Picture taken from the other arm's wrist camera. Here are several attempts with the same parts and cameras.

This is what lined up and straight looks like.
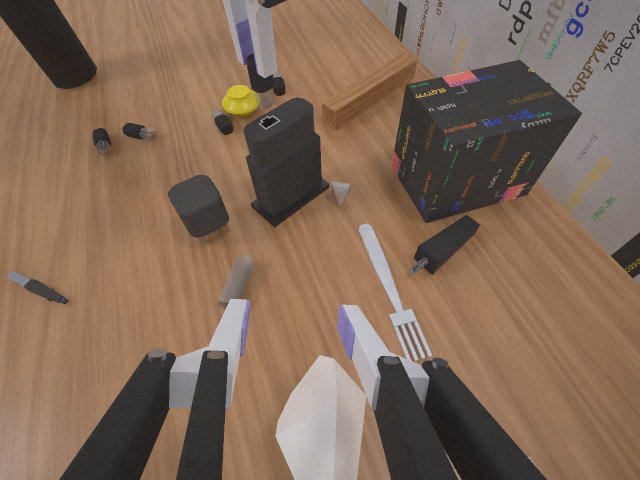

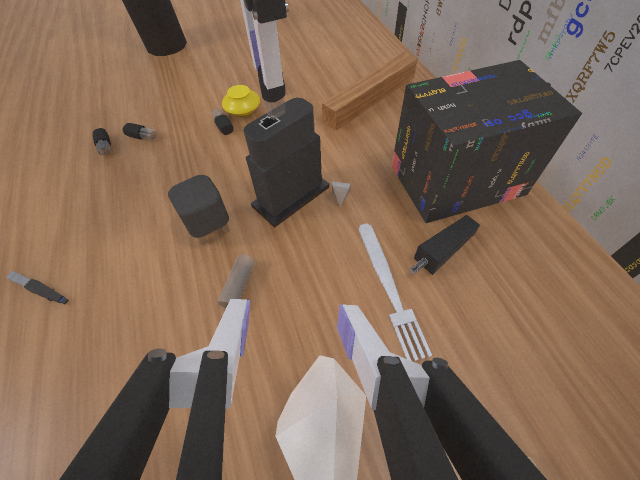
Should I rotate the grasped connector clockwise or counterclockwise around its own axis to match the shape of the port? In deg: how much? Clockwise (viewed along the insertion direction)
0 degrees
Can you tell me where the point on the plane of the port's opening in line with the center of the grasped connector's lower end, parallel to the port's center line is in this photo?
(279, 128)

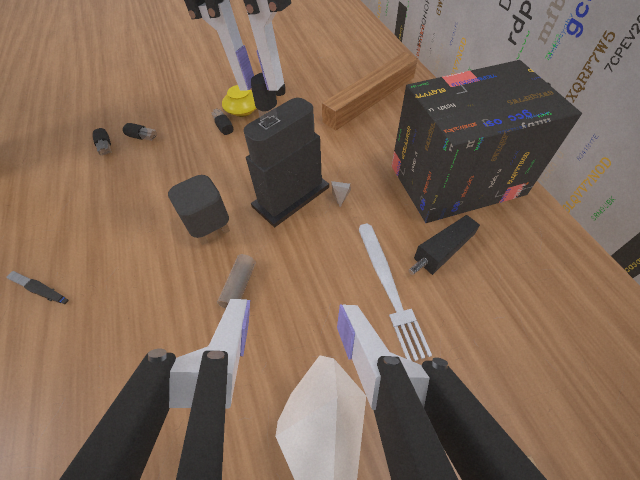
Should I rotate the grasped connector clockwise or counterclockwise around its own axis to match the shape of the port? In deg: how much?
2 degrees clockwise
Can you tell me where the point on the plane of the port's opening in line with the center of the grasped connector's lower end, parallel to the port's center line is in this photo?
(269, 122)

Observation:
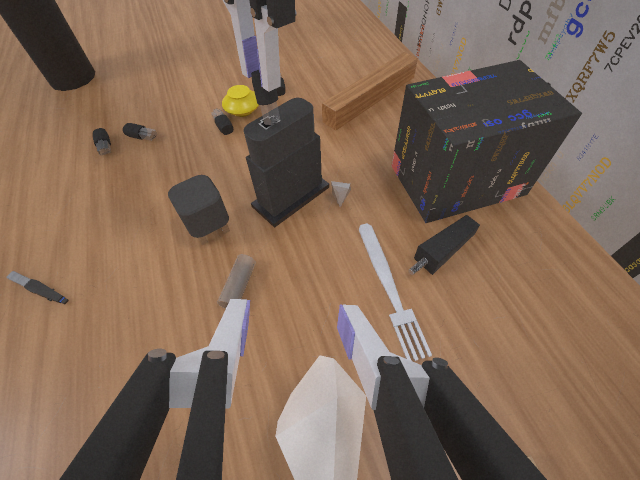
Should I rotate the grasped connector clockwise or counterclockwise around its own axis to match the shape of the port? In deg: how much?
18 degrees clockwise
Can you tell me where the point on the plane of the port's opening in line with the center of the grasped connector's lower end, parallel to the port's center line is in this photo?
(273, 124)

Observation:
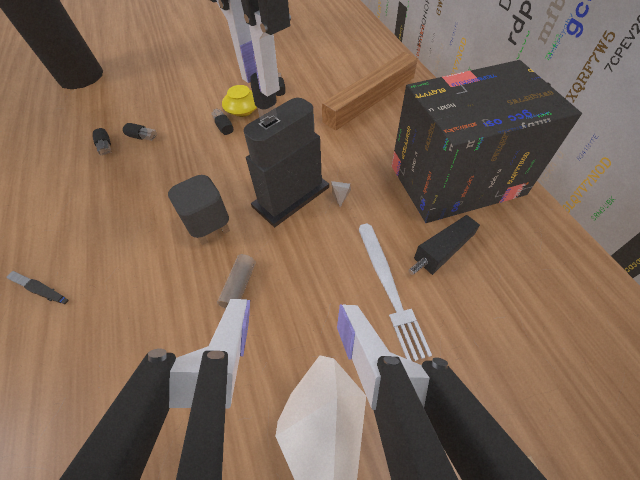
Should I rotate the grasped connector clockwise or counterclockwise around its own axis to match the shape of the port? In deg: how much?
0 degrees
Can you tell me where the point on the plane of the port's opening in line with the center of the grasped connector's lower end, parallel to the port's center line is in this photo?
(269, 122)

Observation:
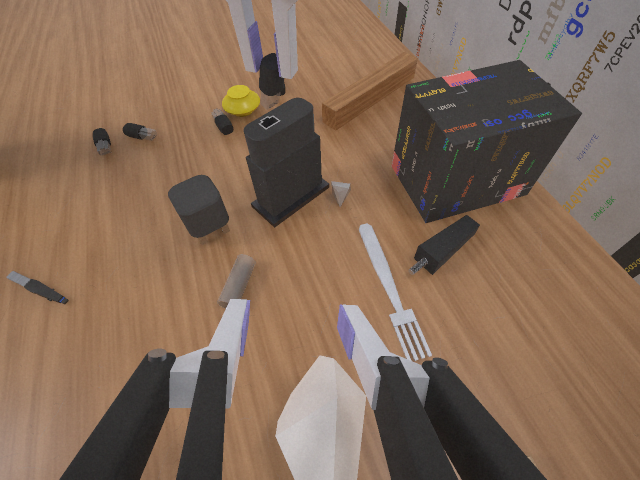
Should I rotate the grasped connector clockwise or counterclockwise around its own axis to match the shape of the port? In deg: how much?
2 degrees clockwise
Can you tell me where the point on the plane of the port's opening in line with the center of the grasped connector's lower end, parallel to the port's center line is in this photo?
(274, 129)

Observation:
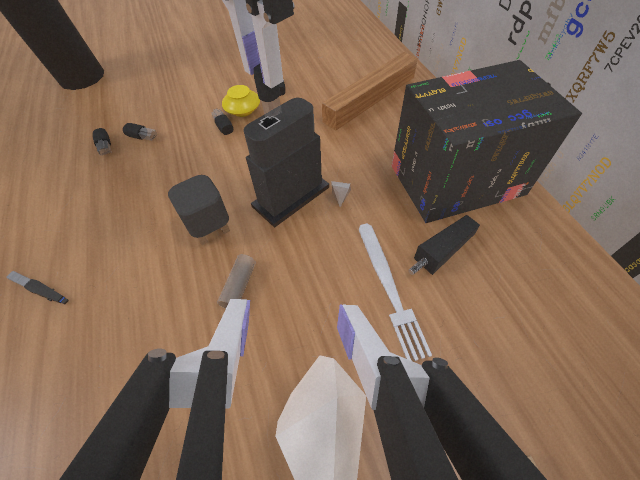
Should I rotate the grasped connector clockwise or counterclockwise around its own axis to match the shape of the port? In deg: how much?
8 degrees clockwise
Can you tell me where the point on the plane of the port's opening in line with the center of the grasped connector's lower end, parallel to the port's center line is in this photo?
(274, 122)

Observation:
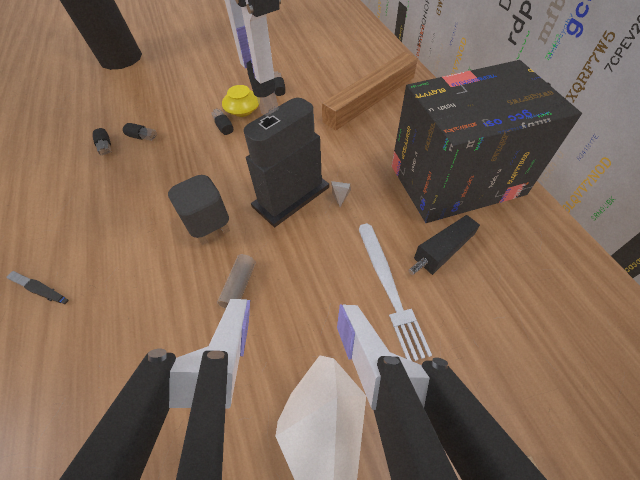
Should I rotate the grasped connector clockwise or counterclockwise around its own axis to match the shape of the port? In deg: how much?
2 degrees clockwise
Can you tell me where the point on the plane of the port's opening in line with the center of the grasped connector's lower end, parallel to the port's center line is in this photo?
(272, 124)
